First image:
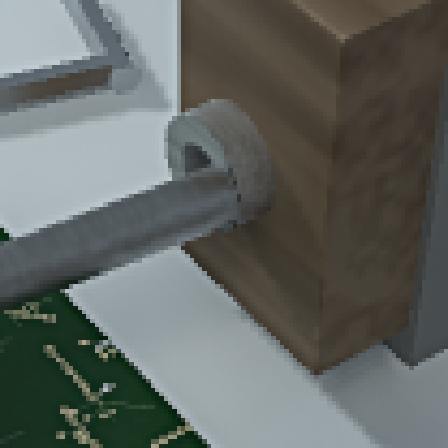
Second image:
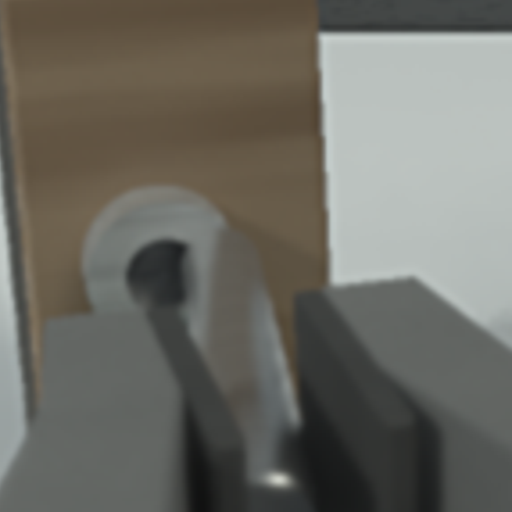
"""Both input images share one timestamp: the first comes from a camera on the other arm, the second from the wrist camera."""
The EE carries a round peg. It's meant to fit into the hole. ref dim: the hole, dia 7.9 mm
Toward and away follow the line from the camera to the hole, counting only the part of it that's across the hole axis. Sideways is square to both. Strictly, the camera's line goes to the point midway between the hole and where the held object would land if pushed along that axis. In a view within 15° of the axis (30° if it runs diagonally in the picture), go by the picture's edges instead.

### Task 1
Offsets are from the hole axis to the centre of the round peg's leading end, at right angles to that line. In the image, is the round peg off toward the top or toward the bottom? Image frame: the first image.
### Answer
Bottom

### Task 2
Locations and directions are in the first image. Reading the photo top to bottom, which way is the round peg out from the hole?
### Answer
Toward the bottom

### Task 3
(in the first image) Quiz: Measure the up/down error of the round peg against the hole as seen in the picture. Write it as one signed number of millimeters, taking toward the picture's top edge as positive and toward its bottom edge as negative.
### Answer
-3.4 mm

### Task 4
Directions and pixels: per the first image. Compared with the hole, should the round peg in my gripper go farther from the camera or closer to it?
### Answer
It should go farther from the camera.

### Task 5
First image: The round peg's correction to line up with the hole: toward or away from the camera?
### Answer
Away

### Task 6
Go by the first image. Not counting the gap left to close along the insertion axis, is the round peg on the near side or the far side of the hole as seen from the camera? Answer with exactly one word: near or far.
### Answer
near

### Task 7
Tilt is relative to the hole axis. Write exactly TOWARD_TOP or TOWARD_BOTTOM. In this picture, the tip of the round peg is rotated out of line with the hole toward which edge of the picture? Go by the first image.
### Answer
TOWARD_BOTTOM

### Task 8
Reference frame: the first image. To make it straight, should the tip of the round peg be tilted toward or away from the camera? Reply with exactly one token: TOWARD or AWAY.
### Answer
AWAY
